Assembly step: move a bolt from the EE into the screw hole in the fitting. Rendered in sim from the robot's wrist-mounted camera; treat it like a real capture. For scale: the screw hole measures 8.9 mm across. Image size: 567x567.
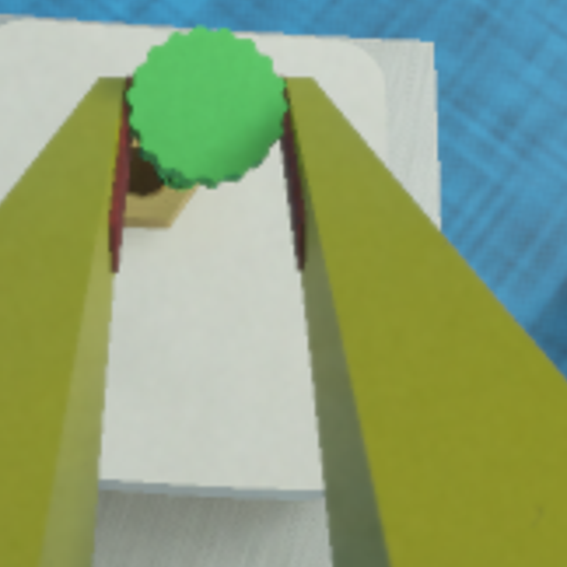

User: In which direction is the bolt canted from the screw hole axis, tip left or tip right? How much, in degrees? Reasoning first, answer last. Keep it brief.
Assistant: Tip at (179, 166)
30 mm back along its center line: (196, 128)
If it were straight, that would be at (181, 91)
The difference has a component of 14.0 px right
At about 7.56 px/mm, that's 14.0 / 7.56 = 1.9 mm
Its upper end leans asin(1.9 / 30) = 4° that way, so its tip points left
Final answer: left, 4°

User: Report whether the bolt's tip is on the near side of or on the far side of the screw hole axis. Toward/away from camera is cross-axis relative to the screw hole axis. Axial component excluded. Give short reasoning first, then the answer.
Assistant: Tip at (179, 166), screw hole at (142, 168)
Gap along the axis ≈ 9.4 mm
Pushed straight in, it lands at (179, 185)
Its miss has a component of 17.3 px to the near side
Scale that way ≈ 5.67 px/mm
Offset = 17.3 / 5.67 = 3.1 mm
Final answer: near side

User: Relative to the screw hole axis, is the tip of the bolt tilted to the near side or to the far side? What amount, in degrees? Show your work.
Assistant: If it were straight, the bolt would be seen about 20° from end-on
It's seen about 11° from end-on
Its upper end leans 20 - 11 = 9° to the near side, so its tip points to the far side
Final answer: far side, 9°
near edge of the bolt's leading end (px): (180, 190)
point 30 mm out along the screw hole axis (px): (137, 98)
